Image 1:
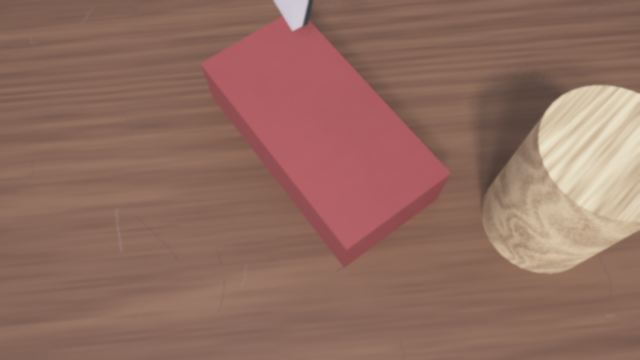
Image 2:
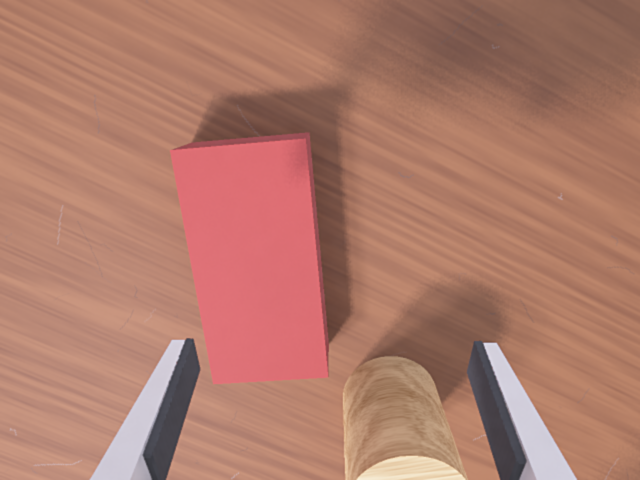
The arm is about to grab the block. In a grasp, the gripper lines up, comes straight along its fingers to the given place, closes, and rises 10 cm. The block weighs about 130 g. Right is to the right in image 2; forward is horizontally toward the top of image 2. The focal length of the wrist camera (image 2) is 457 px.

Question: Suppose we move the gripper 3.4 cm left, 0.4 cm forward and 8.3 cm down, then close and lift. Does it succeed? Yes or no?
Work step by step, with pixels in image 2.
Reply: Open fingertips: [173, 242] and [338, 243]
Their height above the table: 0.8 cm
Way in: clear.
The fingers overlap it by 2.2 cm from their tips.
Width at the pads: 5.1 cm
Once gripped, the pads press on it head-on.
Weight: about 130 g
Center of mass: [260, 260]
The pads can hold that.
Answer: Yes
